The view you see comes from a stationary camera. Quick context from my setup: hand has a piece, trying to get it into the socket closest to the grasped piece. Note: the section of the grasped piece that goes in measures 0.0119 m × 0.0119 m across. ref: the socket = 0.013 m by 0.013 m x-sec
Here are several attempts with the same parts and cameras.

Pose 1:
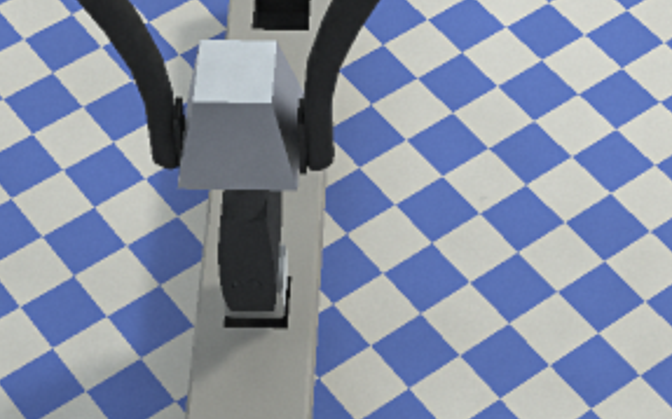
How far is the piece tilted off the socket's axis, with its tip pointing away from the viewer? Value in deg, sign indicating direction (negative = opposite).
0
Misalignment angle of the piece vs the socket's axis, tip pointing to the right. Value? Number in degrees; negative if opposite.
0
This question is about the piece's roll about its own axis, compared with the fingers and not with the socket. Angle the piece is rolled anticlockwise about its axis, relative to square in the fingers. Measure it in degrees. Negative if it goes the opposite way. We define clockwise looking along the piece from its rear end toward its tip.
0
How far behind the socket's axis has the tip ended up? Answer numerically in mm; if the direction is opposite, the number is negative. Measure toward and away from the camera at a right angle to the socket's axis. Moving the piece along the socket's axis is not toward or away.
0.0

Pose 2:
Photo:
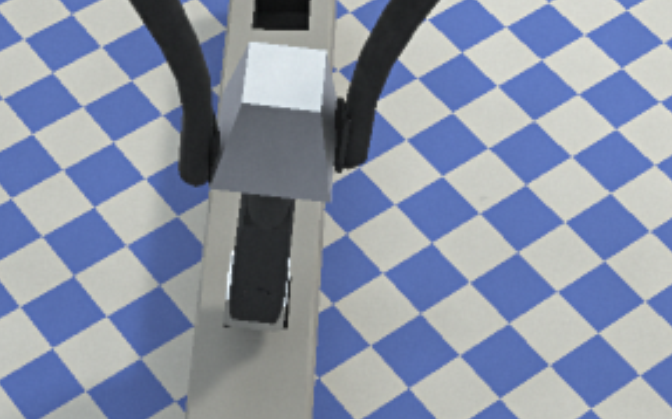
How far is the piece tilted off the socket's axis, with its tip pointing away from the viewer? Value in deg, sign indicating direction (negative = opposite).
0
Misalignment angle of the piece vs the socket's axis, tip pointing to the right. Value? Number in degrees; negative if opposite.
-8
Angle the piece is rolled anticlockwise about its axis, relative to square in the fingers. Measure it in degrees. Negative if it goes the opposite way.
-17
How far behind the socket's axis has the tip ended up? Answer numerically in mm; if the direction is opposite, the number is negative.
-4.2

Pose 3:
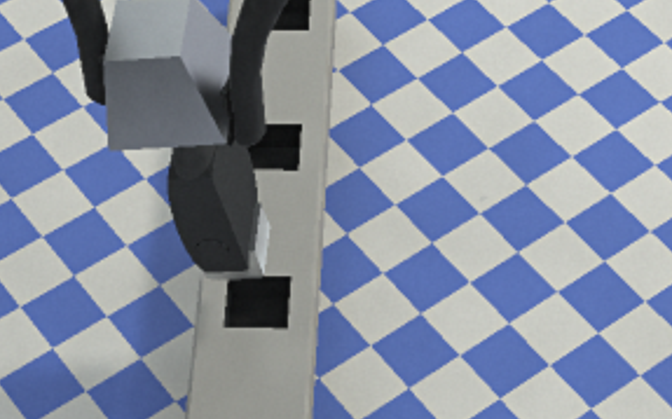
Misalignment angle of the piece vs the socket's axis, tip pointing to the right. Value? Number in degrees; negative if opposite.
10
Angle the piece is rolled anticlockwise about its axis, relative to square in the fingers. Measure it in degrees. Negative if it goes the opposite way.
17
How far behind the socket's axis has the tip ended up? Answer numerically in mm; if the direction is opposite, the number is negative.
2.8

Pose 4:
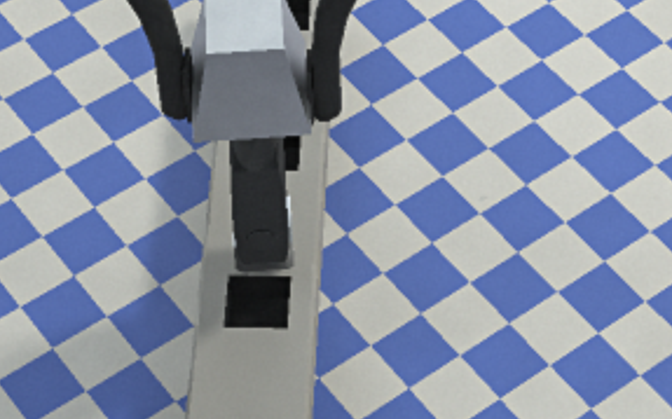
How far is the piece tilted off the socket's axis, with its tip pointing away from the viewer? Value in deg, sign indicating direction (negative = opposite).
0
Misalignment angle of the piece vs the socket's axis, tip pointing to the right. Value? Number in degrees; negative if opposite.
0
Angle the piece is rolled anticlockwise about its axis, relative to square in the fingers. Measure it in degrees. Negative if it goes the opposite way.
6
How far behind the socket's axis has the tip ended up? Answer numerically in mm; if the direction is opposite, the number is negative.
10.3

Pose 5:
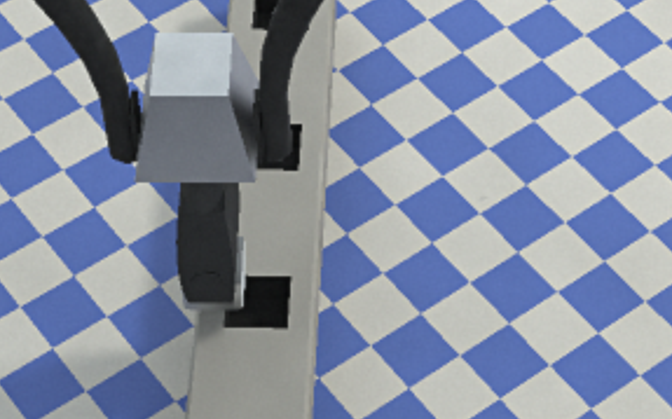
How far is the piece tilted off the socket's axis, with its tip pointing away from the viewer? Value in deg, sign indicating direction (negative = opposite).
1
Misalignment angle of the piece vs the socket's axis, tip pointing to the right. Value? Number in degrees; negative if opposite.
0
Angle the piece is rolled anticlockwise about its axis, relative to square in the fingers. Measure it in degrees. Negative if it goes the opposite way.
0
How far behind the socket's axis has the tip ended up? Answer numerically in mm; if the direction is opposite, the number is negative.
2.3
